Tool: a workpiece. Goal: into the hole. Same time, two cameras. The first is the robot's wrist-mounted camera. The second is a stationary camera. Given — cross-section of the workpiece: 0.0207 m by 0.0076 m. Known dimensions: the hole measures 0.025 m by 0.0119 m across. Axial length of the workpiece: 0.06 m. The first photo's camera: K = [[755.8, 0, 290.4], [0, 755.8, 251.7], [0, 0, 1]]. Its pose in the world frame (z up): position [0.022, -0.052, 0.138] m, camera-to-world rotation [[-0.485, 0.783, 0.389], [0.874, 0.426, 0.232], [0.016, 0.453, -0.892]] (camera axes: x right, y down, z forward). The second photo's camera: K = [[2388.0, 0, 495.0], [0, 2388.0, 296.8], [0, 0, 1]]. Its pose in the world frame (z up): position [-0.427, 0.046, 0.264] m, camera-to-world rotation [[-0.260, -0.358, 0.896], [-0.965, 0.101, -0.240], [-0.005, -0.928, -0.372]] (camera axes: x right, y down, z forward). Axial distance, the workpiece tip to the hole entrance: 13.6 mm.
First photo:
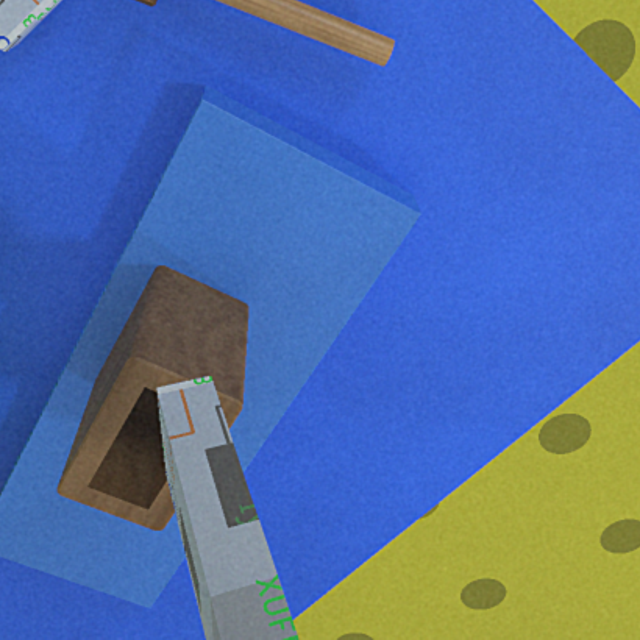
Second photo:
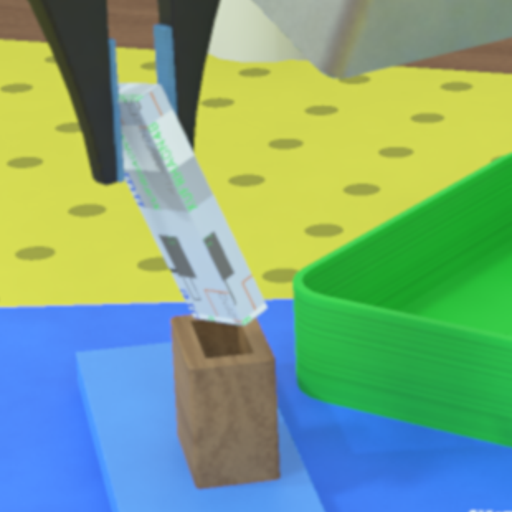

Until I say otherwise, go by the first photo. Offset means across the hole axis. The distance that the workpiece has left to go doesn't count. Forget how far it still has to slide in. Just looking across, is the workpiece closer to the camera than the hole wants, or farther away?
closer

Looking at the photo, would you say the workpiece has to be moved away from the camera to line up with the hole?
Yes

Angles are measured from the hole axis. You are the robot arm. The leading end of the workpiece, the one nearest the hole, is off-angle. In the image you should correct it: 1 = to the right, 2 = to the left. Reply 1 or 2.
1

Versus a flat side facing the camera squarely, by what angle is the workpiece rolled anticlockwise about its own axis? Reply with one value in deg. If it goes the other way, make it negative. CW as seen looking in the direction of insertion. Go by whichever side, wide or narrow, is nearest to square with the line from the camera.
-7

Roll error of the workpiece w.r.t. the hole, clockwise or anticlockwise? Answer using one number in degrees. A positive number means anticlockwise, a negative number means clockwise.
29

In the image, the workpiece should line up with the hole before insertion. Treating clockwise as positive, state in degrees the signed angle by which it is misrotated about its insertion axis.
-29°

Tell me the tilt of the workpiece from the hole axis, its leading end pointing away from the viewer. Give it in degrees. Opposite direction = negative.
-8

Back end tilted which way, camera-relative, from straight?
Away from the camera.
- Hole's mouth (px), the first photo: (146, 451)
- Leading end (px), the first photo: (187, 426)
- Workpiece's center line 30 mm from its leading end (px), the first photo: (242, 621)
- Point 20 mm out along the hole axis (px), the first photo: (126, 542)
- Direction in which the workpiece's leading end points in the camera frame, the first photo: [-0.32, -0.60, 0.74]
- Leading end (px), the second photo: (230, 314)
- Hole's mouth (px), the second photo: (221, 336)
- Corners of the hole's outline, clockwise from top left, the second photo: (190, 320), (237, 315), (254, 353), (205, 358)
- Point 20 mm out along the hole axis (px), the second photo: (217, 260)
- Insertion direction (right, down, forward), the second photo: [0.00, 0.93, 0.37]
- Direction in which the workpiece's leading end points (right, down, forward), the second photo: [0.36, 0.84, 0.41]
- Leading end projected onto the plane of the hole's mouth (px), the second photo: (233, 366)
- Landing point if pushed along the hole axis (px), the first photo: (196, 372)
